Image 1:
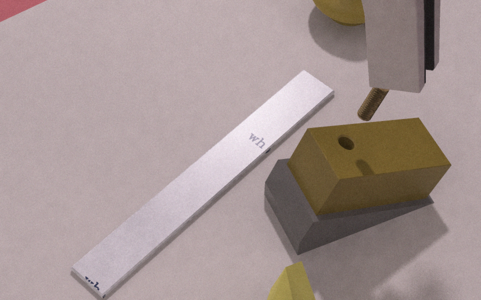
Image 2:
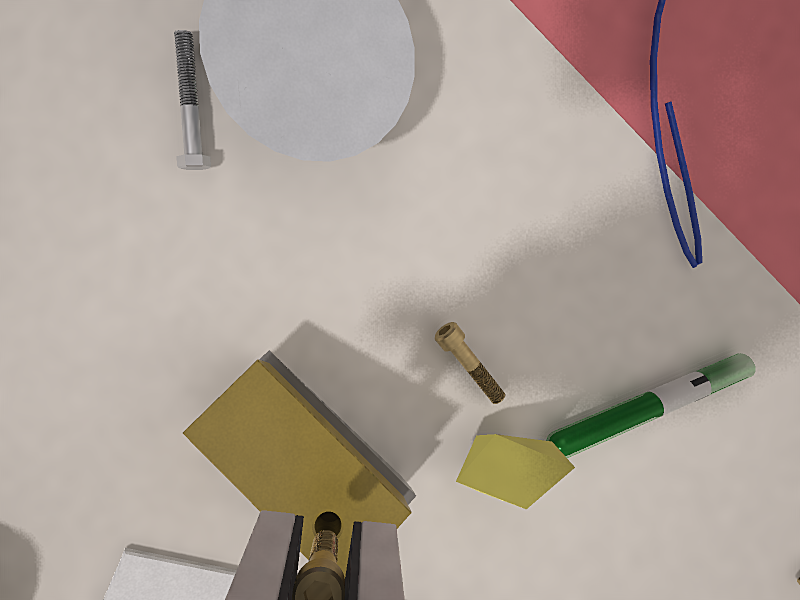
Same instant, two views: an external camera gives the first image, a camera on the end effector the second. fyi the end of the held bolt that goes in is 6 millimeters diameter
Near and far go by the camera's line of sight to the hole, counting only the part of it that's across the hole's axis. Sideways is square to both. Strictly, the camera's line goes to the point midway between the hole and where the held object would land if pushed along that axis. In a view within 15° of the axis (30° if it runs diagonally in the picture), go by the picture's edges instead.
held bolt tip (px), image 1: (363,116)
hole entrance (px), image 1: (347,142)
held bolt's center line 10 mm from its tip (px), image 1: (375,98)
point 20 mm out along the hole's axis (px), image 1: (369,107)
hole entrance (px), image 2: (327,526)
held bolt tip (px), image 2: (325,542)
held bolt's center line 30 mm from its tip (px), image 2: (319,588)
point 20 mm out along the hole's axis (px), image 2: (324,548)
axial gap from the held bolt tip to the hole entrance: 15 mm
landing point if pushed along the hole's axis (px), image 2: (327,526)
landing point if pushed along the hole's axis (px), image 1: (346,142)

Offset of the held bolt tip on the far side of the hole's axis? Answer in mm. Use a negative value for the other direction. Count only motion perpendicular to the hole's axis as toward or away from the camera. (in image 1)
0

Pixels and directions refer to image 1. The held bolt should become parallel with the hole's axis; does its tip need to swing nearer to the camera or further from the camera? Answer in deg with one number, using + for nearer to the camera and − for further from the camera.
0

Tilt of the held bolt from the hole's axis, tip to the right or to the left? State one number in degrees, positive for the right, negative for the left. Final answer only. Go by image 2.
0
